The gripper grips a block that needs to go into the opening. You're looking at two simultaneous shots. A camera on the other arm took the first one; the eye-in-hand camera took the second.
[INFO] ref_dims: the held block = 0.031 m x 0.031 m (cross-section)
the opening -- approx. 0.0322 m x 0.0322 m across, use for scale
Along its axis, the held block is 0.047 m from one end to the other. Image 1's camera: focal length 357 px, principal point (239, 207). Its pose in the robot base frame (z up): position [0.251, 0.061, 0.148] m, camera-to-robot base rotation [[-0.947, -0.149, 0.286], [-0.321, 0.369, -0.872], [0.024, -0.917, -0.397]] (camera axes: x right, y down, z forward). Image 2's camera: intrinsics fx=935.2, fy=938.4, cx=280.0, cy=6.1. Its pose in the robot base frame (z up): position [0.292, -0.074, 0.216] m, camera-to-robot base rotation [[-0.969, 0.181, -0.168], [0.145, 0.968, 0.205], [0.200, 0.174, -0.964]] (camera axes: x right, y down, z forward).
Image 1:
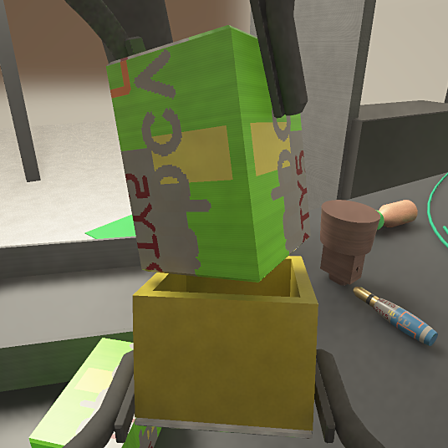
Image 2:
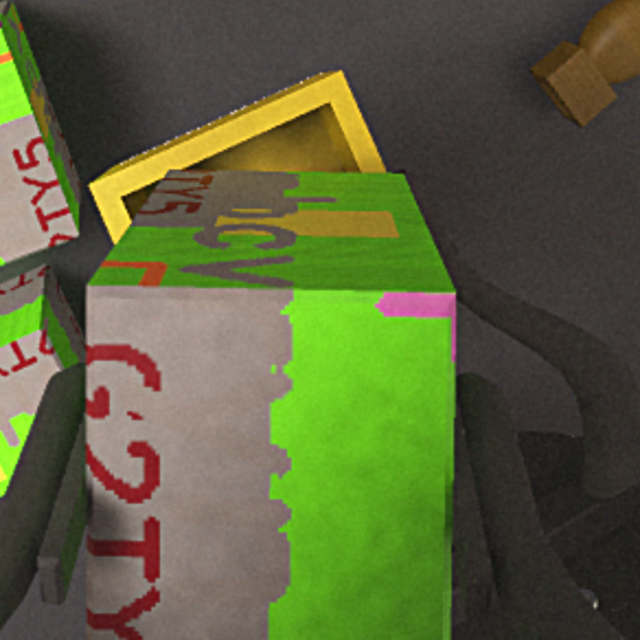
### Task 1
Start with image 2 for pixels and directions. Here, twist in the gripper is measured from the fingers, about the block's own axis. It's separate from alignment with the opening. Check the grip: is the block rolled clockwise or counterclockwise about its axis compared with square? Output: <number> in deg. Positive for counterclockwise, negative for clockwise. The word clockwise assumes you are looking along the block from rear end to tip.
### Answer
0.2
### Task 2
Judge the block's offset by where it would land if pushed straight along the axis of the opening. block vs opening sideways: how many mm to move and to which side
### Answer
1.3 mm, left
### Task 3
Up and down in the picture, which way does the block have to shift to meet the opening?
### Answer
Up
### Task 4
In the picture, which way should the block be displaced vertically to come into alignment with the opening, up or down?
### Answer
Up
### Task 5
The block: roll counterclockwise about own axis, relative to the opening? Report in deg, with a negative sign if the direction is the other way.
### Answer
-24.6
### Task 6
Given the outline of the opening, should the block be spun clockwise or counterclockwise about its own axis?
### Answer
counterclockwise
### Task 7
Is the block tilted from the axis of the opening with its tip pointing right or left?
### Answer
right
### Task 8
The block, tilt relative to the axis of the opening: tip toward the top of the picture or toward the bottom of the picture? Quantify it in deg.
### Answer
6.9° up
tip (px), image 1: (231, 254)
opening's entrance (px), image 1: (232, 272)
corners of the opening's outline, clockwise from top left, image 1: (186, 254), (291, 258), (300, 297), (152, 290)
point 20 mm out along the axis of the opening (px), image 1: (234, 195)
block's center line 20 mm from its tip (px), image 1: (221, 174)
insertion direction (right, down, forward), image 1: [-0.02, 0.99, 0.11]
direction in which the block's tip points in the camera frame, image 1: [0.12, 0.98, 0.18]
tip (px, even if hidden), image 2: (284, 285)
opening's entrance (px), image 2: (272, 254)
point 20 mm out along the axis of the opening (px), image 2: (280, 286)
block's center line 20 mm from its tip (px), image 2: (279, 345)
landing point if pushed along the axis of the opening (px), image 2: (282, 276)
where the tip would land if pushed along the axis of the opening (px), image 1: (231, 275)
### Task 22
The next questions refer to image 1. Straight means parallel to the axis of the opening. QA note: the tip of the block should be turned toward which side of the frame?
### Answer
Left
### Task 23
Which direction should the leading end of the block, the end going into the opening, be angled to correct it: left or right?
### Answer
left
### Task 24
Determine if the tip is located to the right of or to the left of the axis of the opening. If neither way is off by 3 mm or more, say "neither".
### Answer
neither
